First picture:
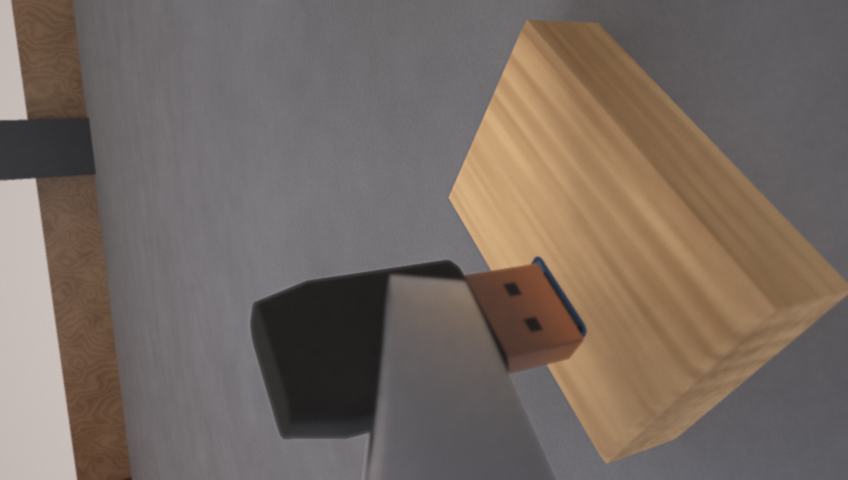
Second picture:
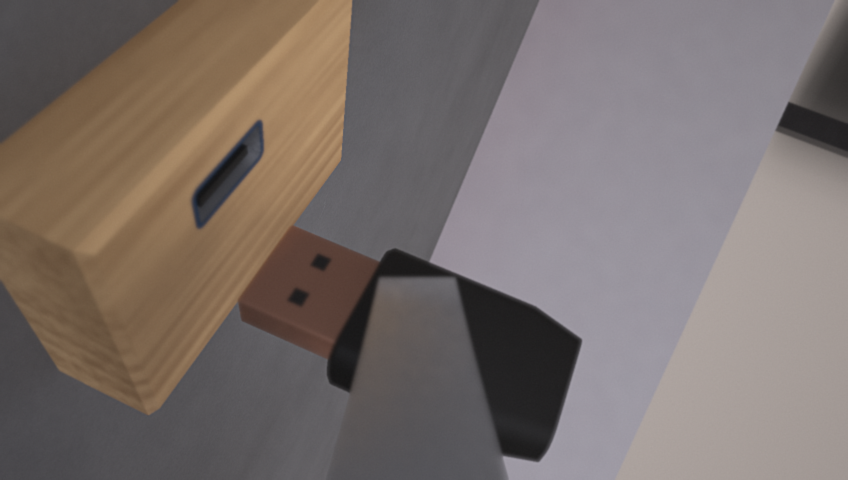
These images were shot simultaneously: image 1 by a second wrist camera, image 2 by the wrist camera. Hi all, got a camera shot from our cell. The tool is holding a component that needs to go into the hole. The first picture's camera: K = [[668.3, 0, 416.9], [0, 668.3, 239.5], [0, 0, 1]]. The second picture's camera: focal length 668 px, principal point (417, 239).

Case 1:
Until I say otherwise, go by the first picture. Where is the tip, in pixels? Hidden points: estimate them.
(553, 309)

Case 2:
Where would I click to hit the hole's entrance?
(552, 304)

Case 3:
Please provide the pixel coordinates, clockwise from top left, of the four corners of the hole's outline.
(538, 259), (584, 329), (567, 350), (524, 281)

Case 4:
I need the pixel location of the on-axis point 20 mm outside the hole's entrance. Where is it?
(431, 329)

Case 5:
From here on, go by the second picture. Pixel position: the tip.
(266, 271)

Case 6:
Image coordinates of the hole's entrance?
(230, 173)

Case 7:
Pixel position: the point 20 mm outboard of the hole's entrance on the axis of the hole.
(390, 242)

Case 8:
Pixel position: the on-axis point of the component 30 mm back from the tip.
(507, 375)

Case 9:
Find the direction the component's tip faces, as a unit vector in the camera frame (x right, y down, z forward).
[-0.92, -0.38, 0.14]

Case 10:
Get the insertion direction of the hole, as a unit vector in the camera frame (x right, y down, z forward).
[-0.91, -0.39, 0.14]

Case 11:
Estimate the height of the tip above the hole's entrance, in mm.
7 mm

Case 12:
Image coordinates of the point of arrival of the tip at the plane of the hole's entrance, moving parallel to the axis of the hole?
(210, 246)

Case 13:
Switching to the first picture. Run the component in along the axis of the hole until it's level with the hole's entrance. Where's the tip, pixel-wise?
(597, 300)

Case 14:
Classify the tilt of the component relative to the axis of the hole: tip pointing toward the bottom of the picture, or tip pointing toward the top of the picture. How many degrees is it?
0 degrees

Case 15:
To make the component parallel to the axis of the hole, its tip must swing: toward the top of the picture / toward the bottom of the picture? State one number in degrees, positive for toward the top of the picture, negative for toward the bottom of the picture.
0

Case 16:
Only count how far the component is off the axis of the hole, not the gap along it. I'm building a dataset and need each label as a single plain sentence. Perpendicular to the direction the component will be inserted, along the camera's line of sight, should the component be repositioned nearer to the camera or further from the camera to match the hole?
It should be repositioned further from the camera.

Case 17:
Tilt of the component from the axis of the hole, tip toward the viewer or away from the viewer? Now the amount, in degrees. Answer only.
Toward, 1 degree
